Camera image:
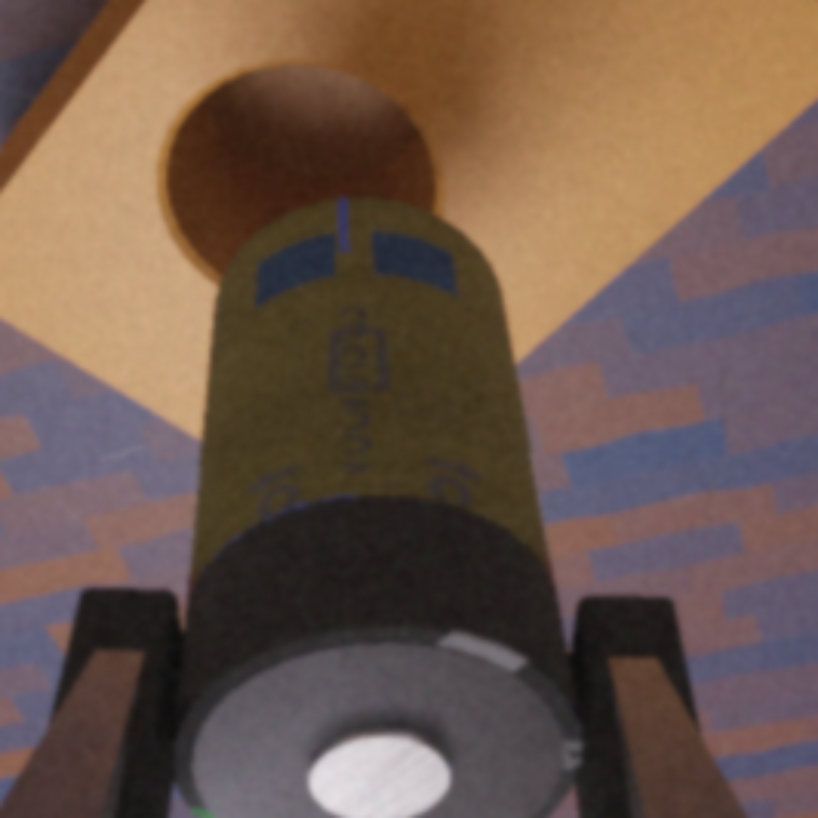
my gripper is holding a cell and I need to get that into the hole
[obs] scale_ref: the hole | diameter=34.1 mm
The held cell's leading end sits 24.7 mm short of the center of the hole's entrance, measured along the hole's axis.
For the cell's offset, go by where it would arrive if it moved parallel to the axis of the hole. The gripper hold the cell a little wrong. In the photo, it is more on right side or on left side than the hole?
Right side

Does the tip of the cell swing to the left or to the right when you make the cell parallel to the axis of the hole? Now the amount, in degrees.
4 degrees right

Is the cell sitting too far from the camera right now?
Yes

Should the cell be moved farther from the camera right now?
No

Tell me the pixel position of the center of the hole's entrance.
(300, 195)

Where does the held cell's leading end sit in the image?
(359, 323)

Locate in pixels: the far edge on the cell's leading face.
(346, 435)

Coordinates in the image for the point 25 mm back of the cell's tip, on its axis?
(366, 470)

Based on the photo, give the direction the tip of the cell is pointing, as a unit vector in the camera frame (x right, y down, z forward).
[-0.05, -0.65, 0.76]

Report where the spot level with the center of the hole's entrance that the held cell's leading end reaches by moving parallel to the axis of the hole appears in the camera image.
(367, 210)

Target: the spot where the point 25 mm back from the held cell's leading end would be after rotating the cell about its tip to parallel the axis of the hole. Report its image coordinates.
(349, 469)
